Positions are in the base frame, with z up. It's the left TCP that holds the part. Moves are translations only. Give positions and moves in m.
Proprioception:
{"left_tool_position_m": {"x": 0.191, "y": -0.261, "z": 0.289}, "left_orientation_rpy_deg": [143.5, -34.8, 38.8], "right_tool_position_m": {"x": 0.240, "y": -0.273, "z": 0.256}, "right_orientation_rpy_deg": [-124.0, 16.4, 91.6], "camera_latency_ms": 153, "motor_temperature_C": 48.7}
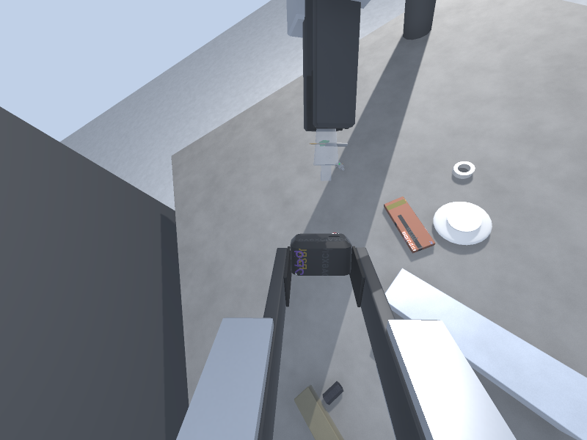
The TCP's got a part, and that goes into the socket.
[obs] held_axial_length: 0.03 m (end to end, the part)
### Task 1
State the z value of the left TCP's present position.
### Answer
0.289 m
